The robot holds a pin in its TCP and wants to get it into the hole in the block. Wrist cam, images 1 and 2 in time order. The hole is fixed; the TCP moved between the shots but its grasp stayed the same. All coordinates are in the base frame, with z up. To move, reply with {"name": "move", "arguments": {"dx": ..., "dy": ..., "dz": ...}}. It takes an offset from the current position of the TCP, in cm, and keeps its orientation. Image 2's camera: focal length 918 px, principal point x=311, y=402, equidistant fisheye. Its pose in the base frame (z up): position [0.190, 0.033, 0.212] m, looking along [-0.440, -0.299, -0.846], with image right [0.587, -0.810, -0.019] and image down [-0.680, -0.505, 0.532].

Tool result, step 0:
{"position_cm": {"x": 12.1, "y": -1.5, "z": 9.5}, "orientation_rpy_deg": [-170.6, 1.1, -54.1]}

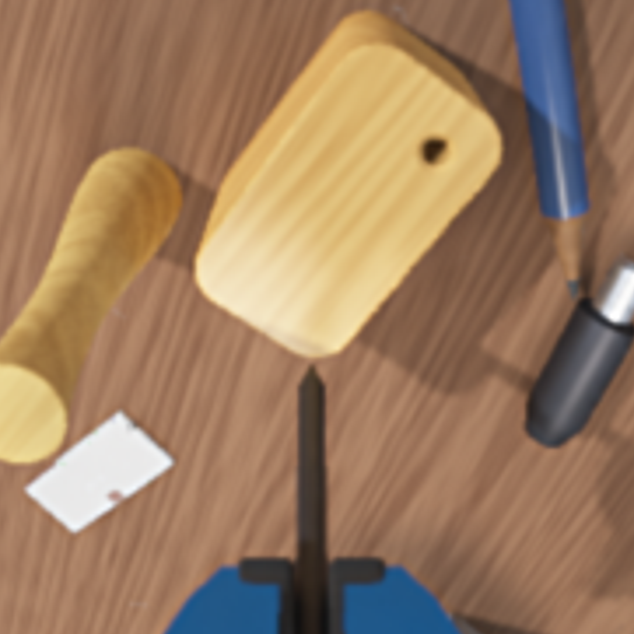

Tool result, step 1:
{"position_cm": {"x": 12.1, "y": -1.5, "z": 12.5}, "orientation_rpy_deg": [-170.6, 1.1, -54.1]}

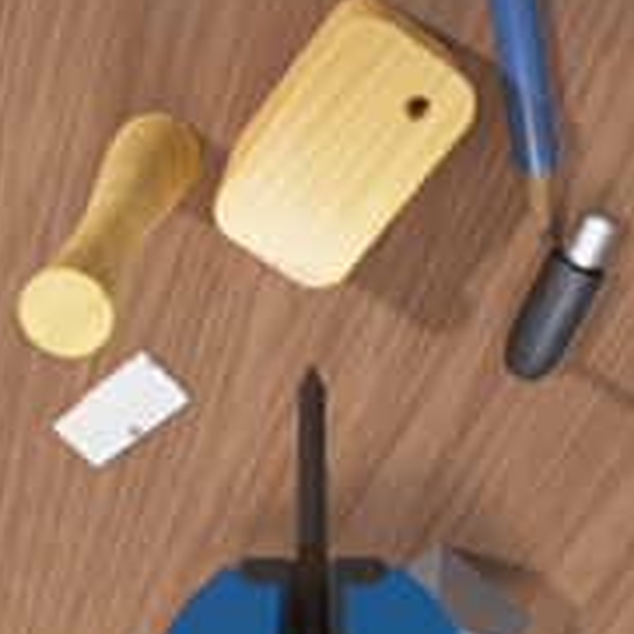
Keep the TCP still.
{"name": "move", "arguments": {"dx": 0.0, "dy": 0.0, "dz": 0.0}}
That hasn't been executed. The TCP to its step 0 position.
{"name": "move", "arguments": {"dx": 0.0, "dy": 0.0, "dz": -3.0}}
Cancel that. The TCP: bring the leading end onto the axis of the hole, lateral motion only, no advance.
{"name": "move", "arguments": {"dx": 4.2, "dy": 0.6, "dz": 0.0}}
